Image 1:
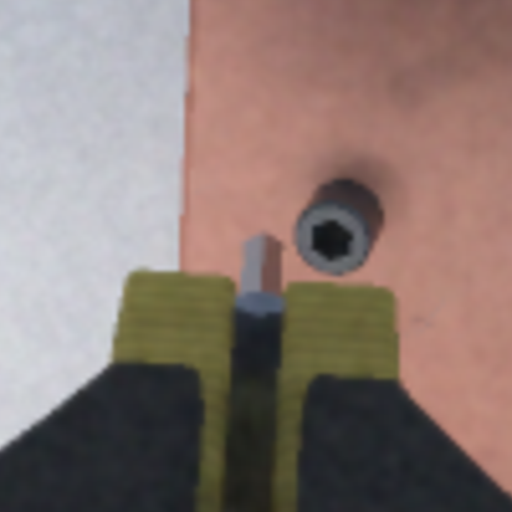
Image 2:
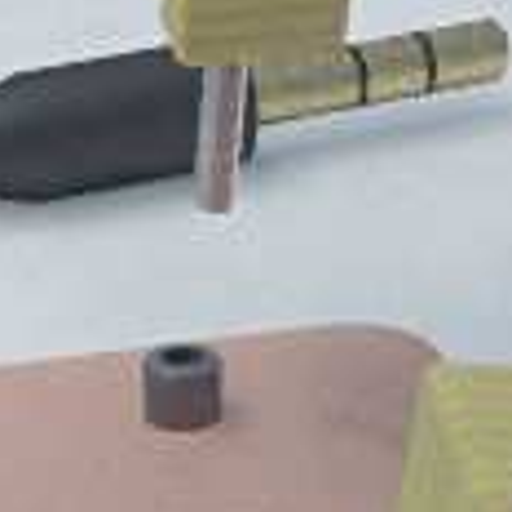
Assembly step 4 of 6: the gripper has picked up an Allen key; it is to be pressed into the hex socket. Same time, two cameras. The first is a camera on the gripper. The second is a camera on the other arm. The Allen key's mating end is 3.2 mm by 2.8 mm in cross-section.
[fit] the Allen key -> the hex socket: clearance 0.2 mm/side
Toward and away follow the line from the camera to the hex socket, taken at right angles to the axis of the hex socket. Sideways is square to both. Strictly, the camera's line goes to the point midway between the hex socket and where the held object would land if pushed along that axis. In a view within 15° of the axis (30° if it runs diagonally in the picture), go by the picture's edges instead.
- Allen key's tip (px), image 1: (263, 251)
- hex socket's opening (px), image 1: (331, 240)
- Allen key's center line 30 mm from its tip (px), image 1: (249, 454)
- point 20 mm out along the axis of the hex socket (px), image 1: (267, 354)
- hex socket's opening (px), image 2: (182, 356)
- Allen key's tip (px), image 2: (214, 204)
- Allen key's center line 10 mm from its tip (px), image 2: (223, 89)
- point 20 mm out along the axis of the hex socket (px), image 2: (181, 104)
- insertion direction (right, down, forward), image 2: [0.06, 0.86, 0.50]
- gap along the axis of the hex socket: 1.07 cm
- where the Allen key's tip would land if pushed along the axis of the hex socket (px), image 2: (213, 336)
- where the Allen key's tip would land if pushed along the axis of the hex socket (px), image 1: (298, 195)
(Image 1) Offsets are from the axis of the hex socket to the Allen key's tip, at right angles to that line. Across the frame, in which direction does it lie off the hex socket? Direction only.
left
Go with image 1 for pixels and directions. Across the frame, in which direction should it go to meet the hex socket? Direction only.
right
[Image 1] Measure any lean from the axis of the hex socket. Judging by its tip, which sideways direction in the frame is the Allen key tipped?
Left
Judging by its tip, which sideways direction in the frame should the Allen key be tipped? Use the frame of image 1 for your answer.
Right
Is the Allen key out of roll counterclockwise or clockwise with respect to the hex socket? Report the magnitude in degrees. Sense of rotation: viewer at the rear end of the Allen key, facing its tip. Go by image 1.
Hard to tell from this view: probably between 7.0° clockwise and 22.0° counterclockwise. A closer look or another angle would help.
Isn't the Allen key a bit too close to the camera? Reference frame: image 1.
Yes
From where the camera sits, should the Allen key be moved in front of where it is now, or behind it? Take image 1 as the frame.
behind
